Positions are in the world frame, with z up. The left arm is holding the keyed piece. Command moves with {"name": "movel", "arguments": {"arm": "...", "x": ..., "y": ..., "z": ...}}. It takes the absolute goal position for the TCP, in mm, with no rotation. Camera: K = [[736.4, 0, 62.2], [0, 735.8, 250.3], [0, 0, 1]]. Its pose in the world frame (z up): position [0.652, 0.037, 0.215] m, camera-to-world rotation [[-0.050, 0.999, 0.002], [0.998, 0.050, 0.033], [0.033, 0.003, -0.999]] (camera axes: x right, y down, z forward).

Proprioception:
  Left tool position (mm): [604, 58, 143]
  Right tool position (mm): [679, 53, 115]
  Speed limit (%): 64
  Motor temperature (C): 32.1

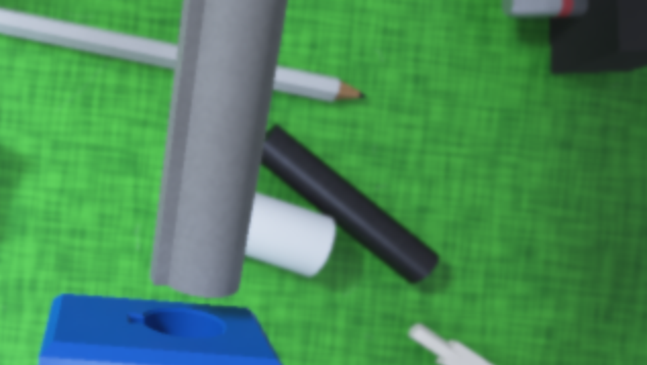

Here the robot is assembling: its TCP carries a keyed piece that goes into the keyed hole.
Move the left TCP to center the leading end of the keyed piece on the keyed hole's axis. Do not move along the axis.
{"name": "movel", "arguments": {"arm": "left", "x": 605, "y": 56, "z": 145}}

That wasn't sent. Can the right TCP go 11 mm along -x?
{"name": "movel", "arguments": {"arm": "right", "x": 668, "y": 53, "z": 115}}
